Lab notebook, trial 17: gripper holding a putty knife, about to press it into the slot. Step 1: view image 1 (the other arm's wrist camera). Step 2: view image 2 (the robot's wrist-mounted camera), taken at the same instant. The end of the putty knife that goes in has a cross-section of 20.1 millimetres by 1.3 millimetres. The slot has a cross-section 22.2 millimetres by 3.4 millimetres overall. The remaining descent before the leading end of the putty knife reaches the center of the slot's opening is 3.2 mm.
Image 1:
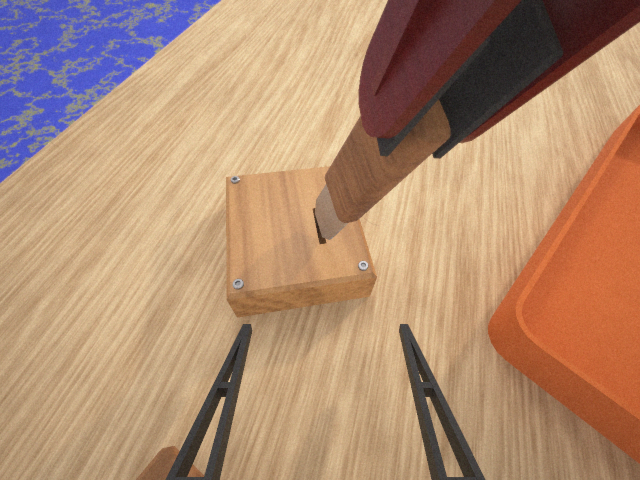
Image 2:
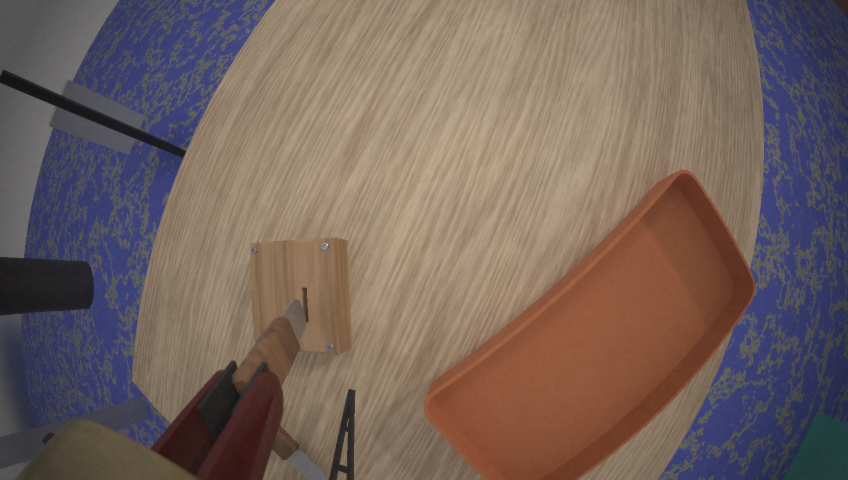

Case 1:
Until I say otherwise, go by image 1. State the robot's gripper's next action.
Tilt the putty knife's rear end 15° to the left and 16° further from the camera, pivoting on its tip. Turn it 10° clockwise, as seen from its rear end. Move the putty knife 2.1 mm further from the camera. Then push it straight in.

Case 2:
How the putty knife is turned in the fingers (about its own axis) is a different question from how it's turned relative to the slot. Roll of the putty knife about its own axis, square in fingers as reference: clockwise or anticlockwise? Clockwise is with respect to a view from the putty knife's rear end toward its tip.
Anticlockwise
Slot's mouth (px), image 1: (319, 225)
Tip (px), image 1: (319, 224)
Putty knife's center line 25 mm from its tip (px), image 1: (335, 204)
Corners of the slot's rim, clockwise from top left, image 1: (312, 208), (318, 207), (326, 243), (319, 244)
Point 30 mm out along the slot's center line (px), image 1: (320, 182)
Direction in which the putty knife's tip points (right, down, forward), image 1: [-0.29, 0.28, 0.92]
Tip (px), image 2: (302, 308)
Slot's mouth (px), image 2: (305, 305)
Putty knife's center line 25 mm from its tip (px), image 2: (291, 327)
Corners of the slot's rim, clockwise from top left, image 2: (302, 287), (306, 287), (308, 322), (304, 322)
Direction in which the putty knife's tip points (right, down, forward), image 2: [-0.08, -0.22, 0.97]
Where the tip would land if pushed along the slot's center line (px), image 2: (304, 308)
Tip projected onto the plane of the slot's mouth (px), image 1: (318, 228)

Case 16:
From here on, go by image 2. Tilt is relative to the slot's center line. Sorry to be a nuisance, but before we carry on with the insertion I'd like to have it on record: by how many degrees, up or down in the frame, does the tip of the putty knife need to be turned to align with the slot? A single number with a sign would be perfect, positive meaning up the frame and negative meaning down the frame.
-20°

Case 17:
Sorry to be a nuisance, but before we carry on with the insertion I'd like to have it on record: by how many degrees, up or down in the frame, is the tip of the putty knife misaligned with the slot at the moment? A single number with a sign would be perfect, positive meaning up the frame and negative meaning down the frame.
+20°
